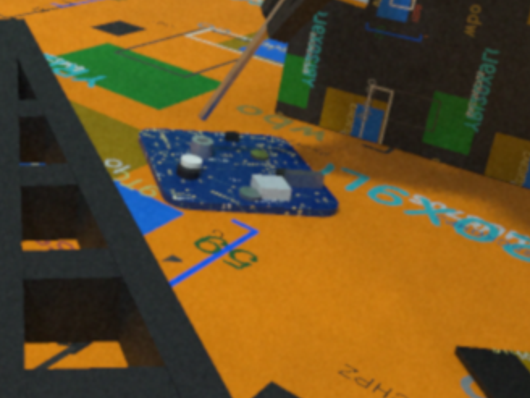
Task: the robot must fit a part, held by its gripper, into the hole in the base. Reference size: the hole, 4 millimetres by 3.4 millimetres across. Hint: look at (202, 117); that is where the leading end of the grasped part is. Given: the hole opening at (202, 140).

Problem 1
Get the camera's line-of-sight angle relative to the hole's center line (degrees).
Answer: 67.4°

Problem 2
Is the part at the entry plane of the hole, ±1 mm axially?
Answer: No

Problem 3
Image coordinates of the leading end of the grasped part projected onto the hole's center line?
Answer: (206, 117)

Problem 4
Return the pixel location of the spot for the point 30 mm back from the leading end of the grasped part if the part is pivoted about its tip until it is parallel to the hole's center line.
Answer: (216, 27)

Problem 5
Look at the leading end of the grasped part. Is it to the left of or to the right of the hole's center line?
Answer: Left

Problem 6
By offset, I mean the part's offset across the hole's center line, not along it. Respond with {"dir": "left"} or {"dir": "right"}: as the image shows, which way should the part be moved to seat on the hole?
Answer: {"dir": "right"}

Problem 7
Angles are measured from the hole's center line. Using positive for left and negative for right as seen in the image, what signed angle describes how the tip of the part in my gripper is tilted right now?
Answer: 20.5°

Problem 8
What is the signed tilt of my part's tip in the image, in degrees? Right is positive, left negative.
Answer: -20.5°

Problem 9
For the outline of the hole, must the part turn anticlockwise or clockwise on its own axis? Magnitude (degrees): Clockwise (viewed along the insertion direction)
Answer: Can't tell exactly from this view: somewhere between 13.0° clockwise and 56.0° anticlockwise. A closer look or another angle would help.

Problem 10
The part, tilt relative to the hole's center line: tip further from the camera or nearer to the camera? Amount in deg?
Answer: Further, 18.5°

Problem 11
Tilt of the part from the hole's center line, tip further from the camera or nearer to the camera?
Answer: Further
